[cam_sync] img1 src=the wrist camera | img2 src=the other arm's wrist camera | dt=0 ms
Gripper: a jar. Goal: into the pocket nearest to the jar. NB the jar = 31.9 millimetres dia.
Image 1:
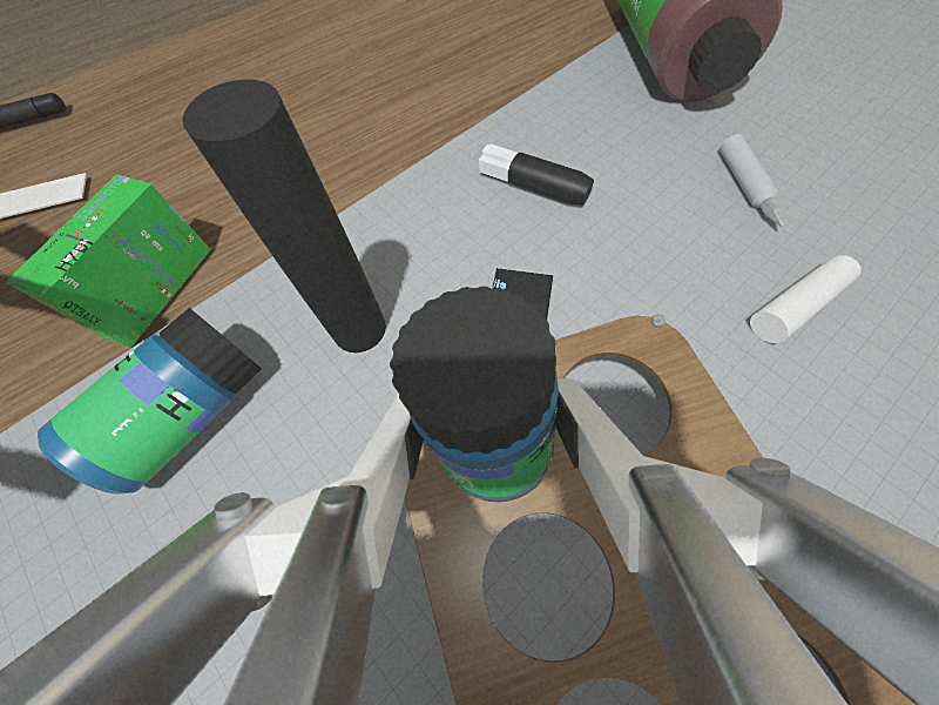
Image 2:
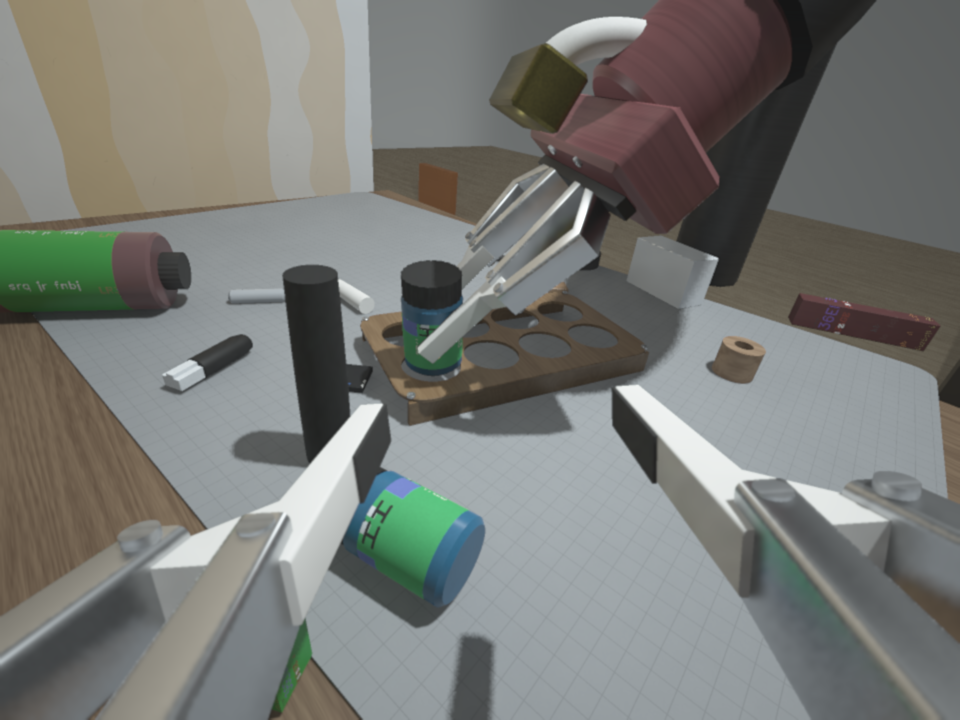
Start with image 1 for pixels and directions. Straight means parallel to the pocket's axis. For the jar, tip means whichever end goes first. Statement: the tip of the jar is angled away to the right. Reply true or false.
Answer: true

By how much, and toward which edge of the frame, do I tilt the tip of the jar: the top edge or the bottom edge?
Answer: 3° toward the top edge

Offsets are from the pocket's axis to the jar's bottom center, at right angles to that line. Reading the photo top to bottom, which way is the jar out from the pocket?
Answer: Toward the bottom
